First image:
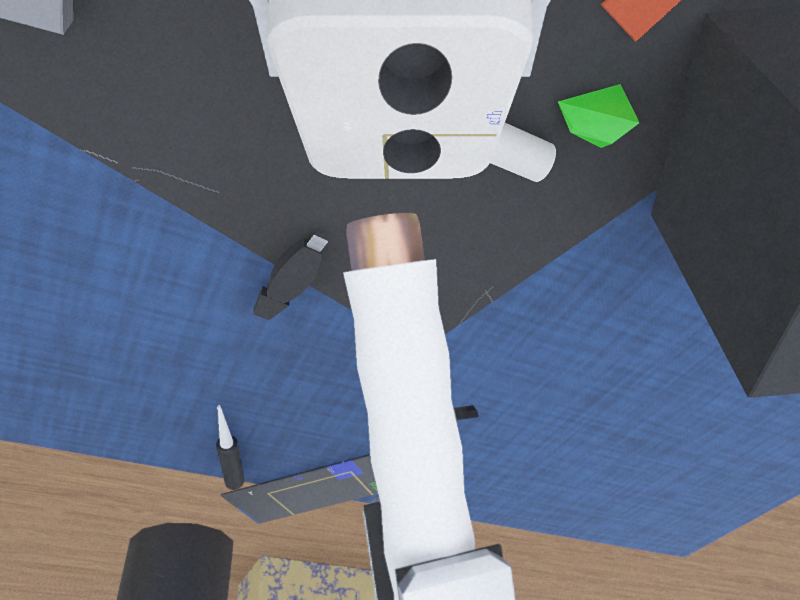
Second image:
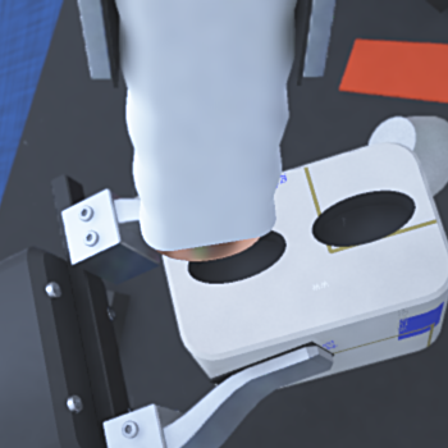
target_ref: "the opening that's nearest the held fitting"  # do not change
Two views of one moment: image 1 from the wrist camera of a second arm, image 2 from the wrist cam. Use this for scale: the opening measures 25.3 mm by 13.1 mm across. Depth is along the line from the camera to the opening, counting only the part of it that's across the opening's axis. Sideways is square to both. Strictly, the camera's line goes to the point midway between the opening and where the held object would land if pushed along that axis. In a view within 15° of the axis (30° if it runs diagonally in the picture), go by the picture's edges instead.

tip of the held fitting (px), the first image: (381, 220)
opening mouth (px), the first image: (415, 82)
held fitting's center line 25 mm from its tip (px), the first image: (402, 368)
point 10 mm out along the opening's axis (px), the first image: (415, 135)
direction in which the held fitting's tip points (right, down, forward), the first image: [-0.14, -0.99, -0.05]
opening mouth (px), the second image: (236, 256)
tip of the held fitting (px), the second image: (207, 237)
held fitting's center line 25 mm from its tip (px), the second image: (207, 159)
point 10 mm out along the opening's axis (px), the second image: (229, 239)
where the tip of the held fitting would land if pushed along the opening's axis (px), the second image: (228, 280)
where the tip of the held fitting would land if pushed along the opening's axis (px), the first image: (382, 72)

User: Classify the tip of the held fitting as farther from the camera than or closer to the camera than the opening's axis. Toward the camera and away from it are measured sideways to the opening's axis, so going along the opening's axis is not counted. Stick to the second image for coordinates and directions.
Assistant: closer

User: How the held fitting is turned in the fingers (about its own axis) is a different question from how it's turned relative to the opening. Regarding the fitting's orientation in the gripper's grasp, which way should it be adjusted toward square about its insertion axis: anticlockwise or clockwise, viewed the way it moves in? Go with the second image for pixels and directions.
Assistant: Clockwise

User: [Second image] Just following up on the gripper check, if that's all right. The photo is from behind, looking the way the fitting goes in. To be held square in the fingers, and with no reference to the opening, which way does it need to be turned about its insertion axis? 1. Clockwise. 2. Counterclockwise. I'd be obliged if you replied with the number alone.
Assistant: 1

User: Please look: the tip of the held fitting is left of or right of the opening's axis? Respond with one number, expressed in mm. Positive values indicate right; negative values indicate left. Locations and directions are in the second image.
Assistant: -4.2

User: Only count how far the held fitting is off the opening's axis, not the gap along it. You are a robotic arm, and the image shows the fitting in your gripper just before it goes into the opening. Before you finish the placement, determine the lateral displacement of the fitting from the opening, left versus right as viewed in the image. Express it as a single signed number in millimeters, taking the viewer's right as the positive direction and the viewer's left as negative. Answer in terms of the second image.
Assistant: -4.2 mm

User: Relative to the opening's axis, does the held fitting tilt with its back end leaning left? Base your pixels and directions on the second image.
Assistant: no

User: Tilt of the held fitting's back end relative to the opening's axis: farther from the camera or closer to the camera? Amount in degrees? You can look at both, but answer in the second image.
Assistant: 6 deg farther

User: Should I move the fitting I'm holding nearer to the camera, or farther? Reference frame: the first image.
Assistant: I should move it farther.

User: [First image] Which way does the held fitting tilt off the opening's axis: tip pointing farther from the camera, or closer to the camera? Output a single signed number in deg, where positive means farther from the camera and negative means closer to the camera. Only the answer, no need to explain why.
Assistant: -13

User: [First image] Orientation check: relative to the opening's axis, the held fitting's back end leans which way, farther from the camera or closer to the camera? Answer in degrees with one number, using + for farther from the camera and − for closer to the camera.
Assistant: +13
